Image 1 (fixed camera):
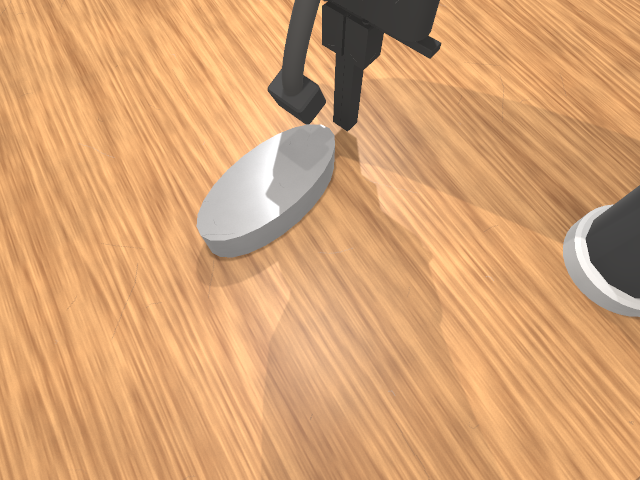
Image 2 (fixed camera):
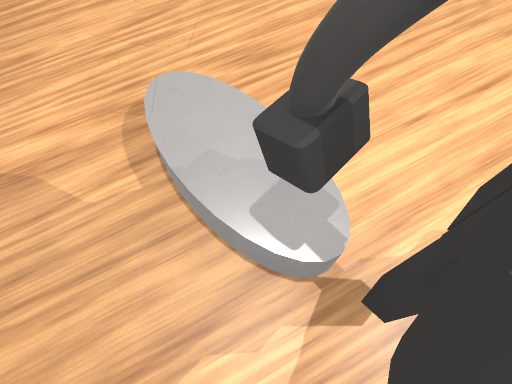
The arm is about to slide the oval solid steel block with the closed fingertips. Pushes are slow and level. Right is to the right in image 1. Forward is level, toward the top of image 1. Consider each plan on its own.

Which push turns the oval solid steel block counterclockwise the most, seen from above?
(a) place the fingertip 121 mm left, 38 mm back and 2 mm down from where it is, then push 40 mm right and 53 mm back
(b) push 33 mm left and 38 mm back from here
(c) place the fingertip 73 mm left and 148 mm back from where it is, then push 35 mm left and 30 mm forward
(a)

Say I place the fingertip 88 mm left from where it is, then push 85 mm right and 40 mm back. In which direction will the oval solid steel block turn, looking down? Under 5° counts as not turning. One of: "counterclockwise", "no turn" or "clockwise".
clockwise

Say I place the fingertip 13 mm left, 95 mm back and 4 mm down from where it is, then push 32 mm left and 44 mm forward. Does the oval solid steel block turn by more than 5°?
Yes

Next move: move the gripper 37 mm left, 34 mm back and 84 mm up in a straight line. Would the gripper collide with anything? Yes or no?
No

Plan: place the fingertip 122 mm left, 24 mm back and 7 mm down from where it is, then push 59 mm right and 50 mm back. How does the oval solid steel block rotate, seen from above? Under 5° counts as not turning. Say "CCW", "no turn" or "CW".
no turn

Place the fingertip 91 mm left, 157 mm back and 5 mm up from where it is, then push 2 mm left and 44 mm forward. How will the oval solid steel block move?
It slides, and turns clockwise by about 15° (seen from above).

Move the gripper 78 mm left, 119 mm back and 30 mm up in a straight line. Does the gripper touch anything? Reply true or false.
true

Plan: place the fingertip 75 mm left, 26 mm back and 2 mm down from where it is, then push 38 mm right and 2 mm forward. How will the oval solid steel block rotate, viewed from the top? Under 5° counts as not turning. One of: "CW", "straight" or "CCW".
CW

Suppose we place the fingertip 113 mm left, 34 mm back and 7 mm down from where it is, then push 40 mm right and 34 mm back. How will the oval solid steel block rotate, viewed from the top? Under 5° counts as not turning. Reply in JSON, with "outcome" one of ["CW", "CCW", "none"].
{"outcome": "none"}

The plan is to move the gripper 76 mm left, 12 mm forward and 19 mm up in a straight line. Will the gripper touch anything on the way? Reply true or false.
false

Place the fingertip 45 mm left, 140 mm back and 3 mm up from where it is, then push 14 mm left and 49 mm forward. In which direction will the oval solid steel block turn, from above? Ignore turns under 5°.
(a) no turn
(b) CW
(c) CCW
a

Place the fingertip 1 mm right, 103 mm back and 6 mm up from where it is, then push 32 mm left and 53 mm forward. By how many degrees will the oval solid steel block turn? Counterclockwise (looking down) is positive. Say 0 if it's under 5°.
23

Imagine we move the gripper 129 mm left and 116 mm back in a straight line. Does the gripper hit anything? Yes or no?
Yes

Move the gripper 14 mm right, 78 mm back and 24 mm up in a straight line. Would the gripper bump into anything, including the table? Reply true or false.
false
